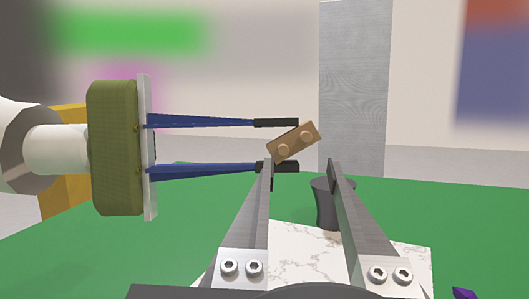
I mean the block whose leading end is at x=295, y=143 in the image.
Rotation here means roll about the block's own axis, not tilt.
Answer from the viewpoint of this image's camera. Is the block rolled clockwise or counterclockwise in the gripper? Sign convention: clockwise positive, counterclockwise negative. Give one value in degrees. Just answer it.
-29

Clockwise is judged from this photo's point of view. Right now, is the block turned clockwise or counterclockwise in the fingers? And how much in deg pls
Counterclockwise, 29°

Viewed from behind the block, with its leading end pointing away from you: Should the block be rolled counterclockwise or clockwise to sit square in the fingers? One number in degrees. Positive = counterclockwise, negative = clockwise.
29

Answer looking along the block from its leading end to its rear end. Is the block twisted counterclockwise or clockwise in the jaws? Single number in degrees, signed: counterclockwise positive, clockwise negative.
29
